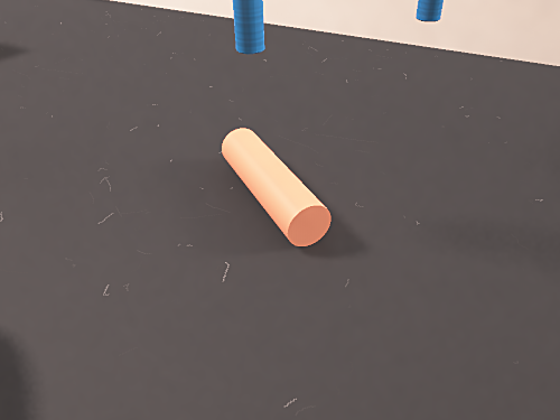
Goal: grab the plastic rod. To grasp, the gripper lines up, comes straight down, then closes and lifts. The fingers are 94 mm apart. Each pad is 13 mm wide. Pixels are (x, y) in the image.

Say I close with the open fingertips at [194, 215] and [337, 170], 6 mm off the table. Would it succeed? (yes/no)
yes
